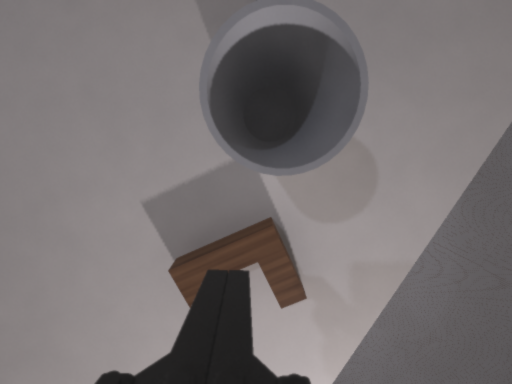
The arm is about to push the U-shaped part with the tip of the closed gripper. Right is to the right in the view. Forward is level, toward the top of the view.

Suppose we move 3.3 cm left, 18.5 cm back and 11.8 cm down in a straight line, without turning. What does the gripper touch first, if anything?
Nothing
